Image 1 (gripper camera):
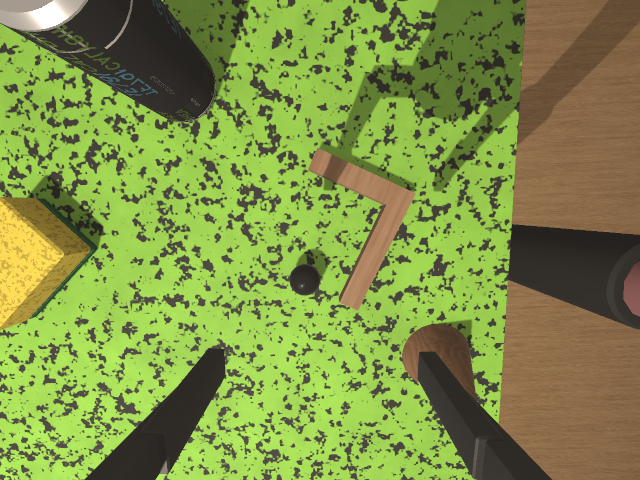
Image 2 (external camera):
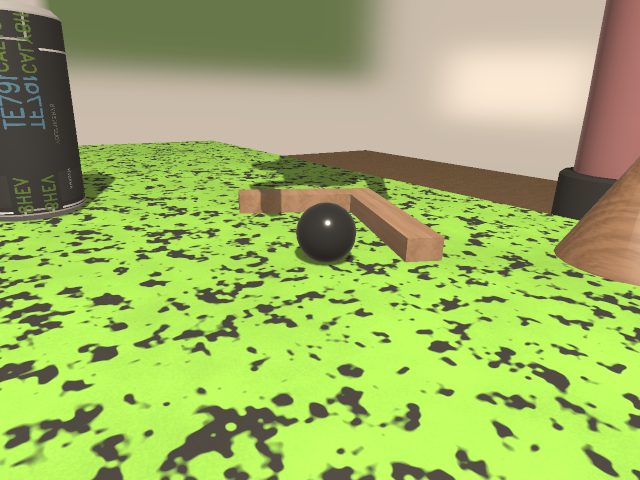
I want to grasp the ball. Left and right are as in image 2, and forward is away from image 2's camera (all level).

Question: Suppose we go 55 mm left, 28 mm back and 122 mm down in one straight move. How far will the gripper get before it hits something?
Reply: About 120 mm
